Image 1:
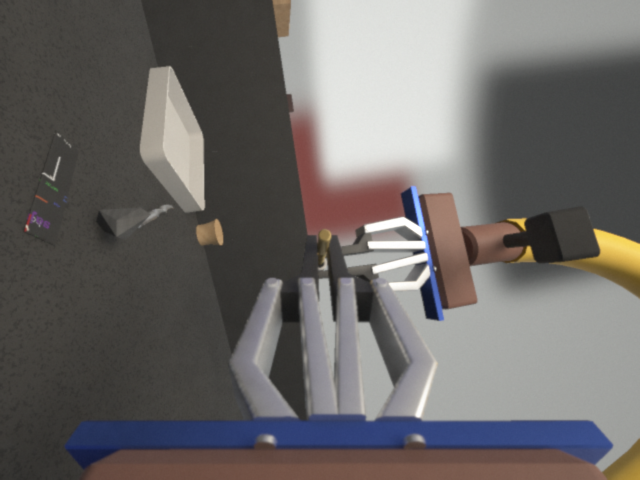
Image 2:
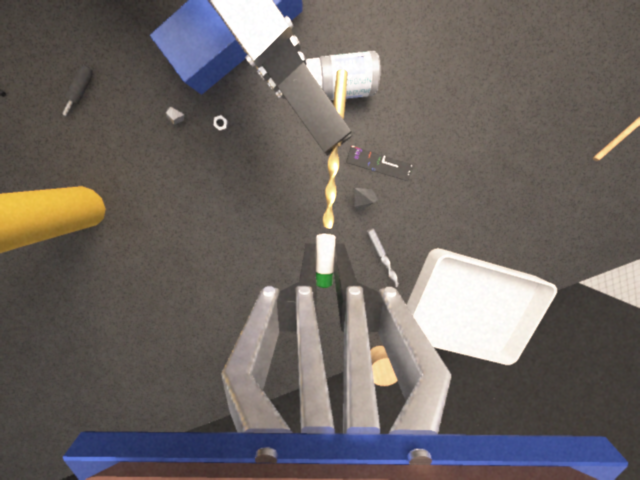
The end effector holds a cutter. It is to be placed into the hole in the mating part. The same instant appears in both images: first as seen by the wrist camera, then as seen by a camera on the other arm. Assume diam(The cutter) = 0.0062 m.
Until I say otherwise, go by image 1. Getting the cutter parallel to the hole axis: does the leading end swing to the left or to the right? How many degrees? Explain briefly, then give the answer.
Leading end at (319, 261)
50 mm back along its center line: (322, 248)
If it were straight, that would be at (322, 252)
The difference has a component of 0.3 px to the left
At about 1.68 px/mm, that's 0.3 / 1.68 = 0.2 mm
Its back end leans asin(0.2 / 50) = 0° that way
Answer: 0°

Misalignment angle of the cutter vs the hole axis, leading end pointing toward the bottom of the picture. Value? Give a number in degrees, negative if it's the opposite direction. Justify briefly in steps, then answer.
Leading end at (319, 261)
50 mm back along its center line: (322, 248)
If it were straight, that would be at (322, 252)
The difference has a component of 3.7 px toward the top of the picture
At about 1.66 px/mm, that's 3.7 / 1.66 = 2.2 mm
Its back end leans asin(2.2 / 50) = 3° that way, so its leading end points toward the bottom of the picture
Answer: 3
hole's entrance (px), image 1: (319, 263)
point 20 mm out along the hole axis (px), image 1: (320, 260)
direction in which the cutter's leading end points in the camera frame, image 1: [0.00, 0.24, 0.97]
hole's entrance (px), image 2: (326, 235)
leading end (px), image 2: (327, 227)
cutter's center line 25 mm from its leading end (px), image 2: (331, 183)
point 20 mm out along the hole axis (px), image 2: (327, 201)
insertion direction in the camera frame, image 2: [-0.03, 0.98, 0.21]
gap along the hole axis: 5.3 mm
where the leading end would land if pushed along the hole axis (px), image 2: (327, 235)
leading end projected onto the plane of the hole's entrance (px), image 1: (319, 262)
